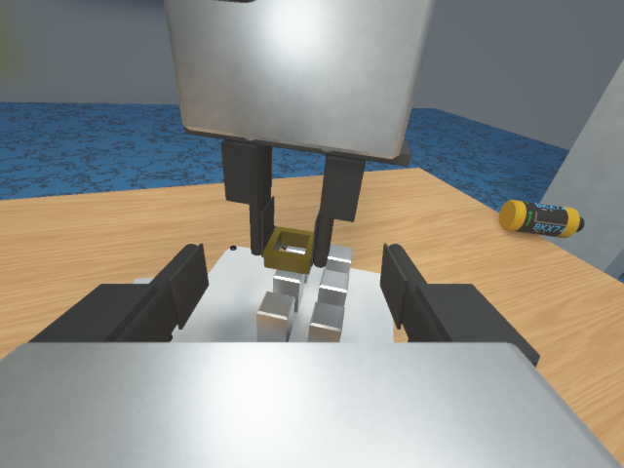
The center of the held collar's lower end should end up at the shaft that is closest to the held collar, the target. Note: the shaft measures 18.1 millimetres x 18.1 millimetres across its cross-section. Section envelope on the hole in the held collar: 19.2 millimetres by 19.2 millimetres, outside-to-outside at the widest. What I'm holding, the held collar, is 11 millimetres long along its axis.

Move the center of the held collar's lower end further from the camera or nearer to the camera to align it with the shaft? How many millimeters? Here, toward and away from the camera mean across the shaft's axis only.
4.3 mm further
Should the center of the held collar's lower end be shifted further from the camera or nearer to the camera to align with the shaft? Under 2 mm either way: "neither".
Further
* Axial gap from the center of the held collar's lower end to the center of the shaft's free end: 15.3 mm
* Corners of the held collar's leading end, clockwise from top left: (276, 239), (317, 246), (309, 275), (263, 267)
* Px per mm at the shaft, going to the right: 1.5
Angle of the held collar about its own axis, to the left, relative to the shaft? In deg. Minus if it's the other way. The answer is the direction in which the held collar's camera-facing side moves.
-1
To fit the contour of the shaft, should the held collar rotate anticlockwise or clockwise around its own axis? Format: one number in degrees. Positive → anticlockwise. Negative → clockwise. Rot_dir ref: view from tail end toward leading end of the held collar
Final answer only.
-1
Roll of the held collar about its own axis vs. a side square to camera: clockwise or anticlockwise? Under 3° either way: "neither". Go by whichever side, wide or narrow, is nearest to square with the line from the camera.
Clockwise
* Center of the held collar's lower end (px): (291, 256)
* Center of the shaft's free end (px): (289, 270)
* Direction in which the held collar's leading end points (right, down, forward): [-0.04, 0.80, 0.59]
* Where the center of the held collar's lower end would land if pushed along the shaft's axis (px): (290, 274)
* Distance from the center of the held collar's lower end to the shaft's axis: 4.4 mm
